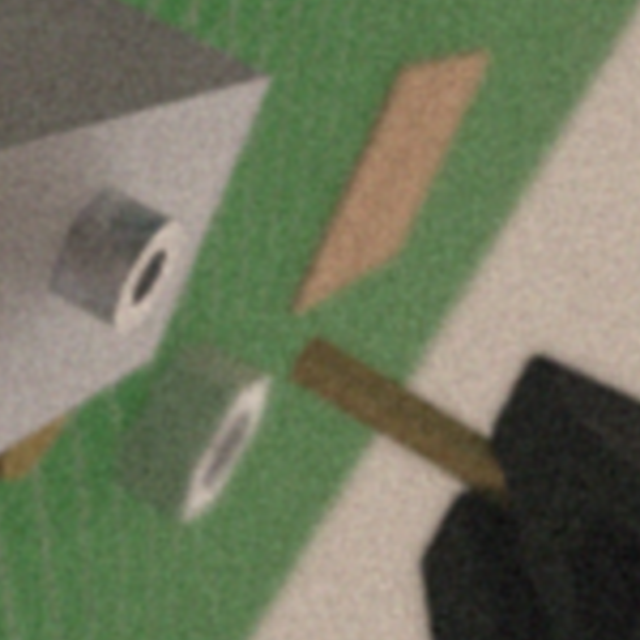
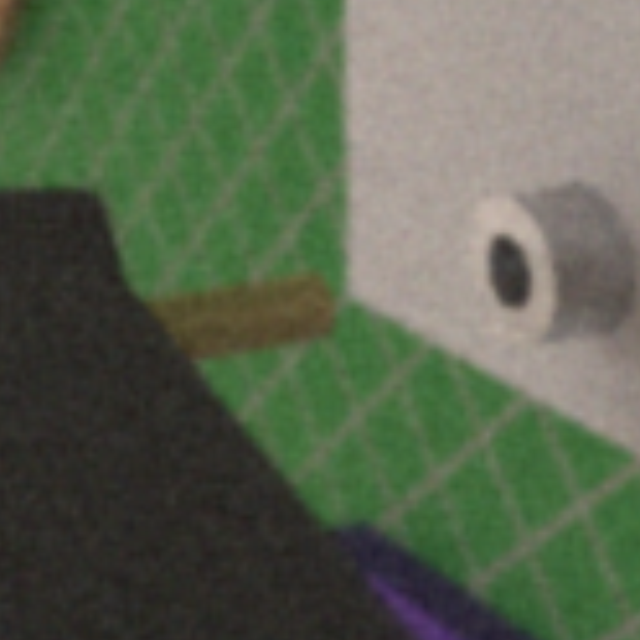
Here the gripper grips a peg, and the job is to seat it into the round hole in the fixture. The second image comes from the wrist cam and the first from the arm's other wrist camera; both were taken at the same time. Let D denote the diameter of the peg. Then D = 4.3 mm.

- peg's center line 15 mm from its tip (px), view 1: (466, 455)

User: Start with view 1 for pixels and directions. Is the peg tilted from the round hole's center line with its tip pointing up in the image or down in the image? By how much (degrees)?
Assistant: up, 2 deg
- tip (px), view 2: (316, 306)
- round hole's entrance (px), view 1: (149, 276)
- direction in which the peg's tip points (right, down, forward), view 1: [-0.84, -0.48, 0.24]
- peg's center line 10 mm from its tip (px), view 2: (179, 329)

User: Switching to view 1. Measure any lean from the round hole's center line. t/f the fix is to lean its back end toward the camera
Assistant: false
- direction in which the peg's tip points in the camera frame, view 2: [0.93, -0.09, 0.36]
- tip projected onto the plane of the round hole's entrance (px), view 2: (507, 273)
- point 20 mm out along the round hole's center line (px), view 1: (365, 394)
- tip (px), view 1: (303, 357)
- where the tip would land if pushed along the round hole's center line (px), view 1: (151, 274)
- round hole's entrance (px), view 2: (509, 272)
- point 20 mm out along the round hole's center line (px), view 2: (237, 318)
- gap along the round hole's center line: 14.2 mm
